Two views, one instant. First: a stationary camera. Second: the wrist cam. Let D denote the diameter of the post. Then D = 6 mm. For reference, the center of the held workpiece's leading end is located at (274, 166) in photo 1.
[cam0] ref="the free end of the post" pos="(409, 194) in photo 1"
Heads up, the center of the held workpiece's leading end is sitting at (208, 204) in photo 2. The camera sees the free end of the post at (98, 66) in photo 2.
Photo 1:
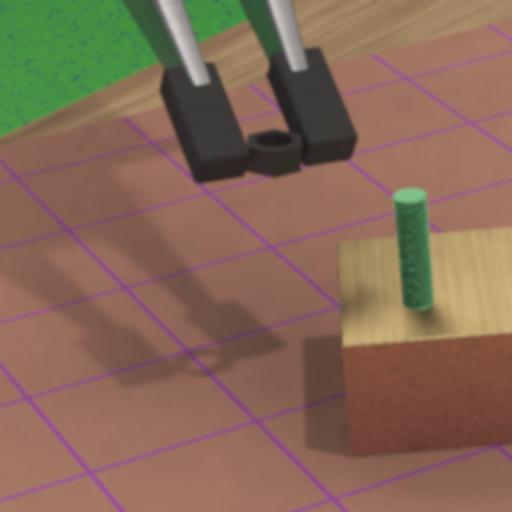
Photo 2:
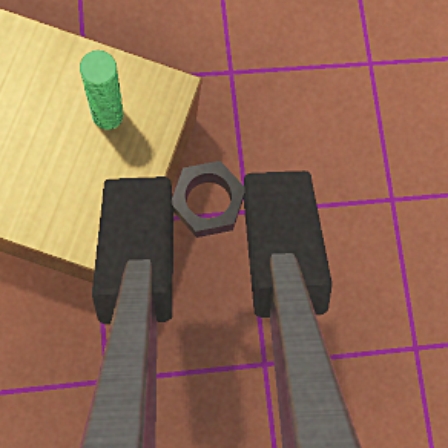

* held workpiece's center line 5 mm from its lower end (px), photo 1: (273, 140)
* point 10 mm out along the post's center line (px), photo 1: (405, 142)
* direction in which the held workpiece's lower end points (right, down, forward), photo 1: [-0.02, 0.86, 0.51]
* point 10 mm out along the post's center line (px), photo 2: (92, 36)
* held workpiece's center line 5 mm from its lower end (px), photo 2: (208, 195)
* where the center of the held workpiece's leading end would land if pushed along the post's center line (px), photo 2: (208, 204)
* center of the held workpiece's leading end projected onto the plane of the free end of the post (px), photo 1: (275, 169)
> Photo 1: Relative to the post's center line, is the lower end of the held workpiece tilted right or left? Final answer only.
left
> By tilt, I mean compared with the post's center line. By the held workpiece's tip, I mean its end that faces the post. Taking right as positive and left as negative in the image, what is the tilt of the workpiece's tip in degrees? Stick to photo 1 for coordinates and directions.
-4°
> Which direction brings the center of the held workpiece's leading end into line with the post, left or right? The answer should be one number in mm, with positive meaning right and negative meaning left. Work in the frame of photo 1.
23
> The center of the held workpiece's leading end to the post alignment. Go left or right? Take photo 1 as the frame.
right
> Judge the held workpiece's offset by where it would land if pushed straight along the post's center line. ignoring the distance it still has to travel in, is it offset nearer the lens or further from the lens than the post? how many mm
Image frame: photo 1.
further from the lens, 16 mm
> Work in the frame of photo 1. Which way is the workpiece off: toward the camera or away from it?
Away from the camera, 16 mm.
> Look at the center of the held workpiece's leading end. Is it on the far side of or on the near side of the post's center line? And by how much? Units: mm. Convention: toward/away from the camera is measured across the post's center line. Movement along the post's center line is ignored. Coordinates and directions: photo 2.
near side, 23 mm
